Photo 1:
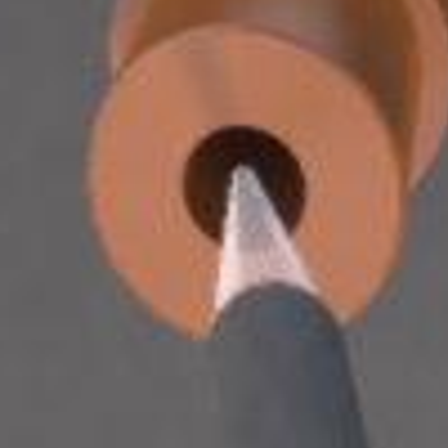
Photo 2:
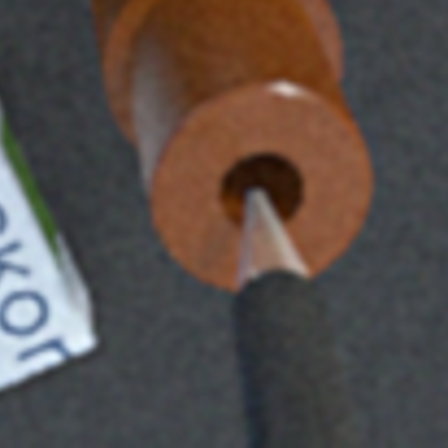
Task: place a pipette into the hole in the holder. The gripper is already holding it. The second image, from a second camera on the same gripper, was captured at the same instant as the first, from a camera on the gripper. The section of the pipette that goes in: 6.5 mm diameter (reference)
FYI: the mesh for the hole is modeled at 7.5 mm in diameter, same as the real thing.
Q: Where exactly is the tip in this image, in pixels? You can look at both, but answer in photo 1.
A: (243, 178)

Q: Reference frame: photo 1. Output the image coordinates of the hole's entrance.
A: (244, 188)

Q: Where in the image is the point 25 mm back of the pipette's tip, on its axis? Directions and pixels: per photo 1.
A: (282, 394)

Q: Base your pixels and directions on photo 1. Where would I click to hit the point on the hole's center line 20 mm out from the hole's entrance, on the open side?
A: (200, 345)

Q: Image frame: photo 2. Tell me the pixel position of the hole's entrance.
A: (262, 191)

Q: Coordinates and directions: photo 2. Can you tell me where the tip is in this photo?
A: (255, 198)

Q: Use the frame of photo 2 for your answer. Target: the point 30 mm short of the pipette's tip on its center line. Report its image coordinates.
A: (292, 381)

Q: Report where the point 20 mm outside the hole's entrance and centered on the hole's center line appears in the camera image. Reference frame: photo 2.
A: (309, 347)

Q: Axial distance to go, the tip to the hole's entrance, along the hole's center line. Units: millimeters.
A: 0.3 mm

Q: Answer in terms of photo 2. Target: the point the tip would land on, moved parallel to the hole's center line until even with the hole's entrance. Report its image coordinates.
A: (254, 196)

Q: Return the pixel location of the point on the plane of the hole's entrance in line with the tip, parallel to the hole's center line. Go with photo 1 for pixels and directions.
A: (244, 176)

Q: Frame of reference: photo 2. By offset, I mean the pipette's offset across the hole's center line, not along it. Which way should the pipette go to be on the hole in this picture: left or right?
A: right

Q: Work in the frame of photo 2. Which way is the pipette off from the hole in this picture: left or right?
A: left

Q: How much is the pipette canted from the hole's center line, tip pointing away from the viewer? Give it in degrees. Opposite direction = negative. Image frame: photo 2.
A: 11

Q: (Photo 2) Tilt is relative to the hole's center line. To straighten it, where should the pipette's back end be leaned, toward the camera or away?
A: It should be leaned away from the camera.

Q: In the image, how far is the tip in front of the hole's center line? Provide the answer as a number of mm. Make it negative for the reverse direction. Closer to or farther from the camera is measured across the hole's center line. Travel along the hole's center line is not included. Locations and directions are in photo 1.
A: 0.7
